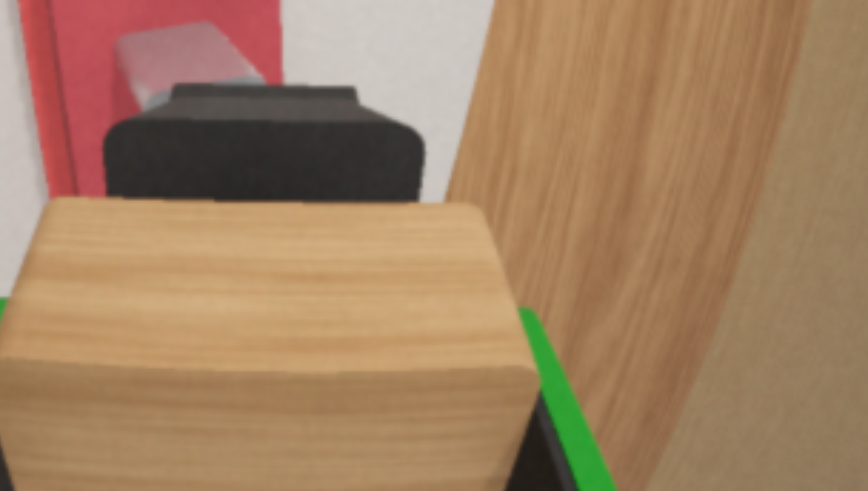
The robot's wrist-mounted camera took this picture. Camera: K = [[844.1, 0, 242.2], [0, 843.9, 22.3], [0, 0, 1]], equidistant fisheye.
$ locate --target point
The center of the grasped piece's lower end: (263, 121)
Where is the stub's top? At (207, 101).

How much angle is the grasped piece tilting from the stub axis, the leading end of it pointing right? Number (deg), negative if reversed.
20
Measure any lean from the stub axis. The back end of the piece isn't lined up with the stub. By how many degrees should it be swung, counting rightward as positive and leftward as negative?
+20°
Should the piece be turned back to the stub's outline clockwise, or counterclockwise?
counterclockwise
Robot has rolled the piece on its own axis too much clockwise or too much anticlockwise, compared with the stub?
clockwise
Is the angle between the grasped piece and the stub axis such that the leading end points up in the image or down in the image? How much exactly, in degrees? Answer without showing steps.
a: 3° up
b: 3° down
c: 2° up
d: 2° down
a
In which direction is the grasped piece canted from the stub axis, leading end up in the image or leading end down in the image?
Up
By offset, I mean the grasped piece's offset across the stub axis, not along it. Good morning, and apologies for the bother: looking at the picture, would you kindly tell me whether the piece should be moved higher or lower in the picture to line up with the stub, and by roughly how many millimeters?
Lower, by 1.3 mm
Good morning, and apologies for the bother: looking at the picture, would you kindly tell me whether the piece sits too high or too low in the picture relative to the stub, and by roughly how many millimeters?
Too high, by 1.3 mm
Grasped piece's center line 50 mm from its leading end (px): (261, 341)
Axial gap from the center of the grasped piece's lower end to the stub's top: 13.0 mm
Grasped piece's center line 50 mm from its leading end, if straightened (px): (412, 303)
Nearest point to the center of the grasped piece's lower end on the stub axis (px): (230, 134)
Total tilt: 21°
